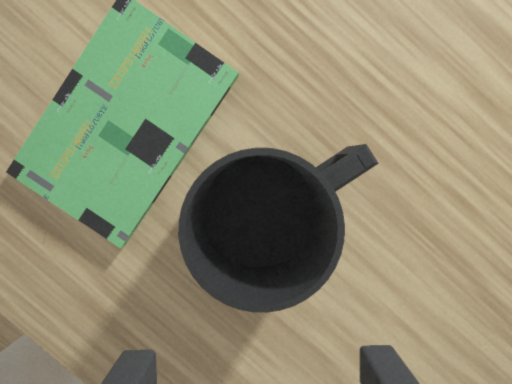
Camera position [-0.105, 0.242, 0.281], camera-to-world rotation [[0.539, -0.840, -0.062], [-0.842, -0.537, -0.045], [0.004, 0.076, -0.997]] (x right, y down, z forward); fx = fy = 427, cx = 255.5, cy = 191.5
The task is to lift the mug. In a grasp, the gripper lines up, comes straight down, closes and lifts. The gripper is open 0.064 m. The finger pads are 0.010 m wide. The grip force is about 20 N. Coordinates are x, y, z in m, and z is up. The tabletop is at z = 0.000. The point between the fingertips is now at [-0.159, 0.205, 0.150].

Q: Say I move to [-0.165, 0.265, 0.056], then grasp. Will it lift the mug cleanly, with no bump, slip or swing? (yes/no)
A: yes
